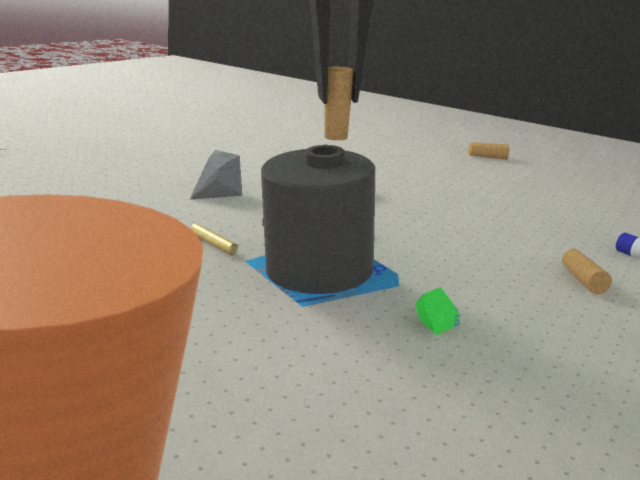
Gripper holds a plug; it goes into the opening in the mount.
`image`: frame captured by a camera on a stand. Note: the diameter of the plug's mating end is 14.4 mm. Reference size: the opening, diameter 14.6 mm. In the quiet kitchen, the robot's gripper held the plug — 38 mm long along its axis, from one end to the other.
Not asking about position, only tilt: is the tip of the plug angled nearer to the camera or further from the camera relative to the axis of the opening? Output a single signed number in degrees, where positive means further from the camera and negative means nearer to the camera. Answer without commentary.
-3
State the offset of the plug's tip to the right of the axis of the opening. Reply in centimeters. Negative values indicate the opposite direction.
0.64
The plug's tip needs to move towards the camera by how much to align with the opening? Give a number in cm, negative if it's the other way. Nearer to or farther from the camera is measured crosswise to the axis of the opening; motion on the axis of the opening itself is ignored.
0.78
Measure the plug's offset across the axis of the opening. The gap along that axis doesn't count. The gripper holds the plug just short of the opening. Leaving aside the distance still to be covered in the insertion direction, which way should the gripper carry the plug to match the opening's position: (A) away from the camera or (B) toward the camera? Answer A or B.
B
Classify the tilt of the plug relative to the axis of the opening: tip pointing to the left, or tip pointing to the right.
Left
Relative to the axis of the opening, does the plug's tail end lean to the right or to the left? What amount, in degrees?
3° right
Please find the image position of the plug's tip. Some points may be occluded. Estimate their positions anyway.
[336, 137]
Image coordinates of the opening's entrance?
[324, 150]
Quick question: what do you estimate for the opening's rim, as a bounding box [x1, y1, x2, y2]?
[311, 146, 338, 155]
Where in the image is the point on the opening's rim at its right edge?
[338, 150]
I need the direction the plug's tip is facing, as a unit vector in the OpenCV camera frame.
[-0.03, 0.92, 0.39]
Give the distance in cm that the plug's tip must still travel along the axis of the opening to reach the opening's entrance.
0.50 cm
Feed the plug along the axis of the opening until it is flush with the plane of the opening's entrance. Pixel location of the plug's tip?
[336, 146]
